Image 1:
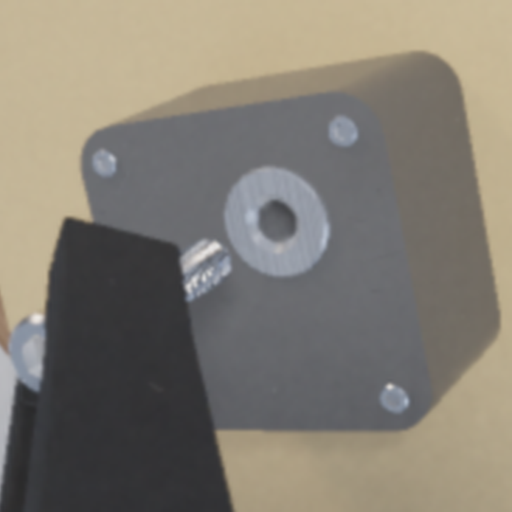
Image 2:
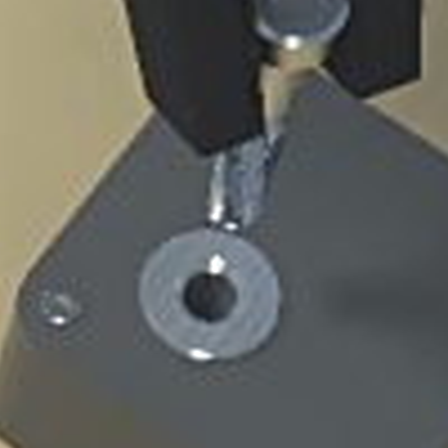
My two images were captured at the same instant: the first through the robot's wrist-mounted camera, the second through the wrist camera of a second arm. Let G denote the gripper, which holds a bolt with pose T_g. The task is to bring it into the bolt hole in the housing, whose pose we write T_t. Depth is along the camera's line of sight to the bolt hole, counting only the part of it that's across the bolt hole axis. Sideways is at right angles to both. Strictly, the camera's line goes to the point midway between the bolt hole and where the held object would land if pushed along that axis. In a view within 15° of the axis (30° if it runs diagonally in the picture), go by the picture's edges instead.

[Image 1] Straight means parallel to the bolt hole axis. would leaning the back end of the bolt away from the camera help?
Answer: yes

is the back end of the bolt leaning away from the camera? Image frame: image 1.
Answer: no

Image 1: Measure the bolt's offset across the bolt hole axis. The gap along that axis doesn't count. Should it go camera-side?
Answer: No.

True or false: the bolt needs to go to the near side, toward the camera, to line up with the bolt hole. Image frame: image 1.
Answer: False

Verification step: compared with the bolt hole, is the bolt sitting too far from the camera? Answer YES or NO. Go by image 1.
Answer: NO
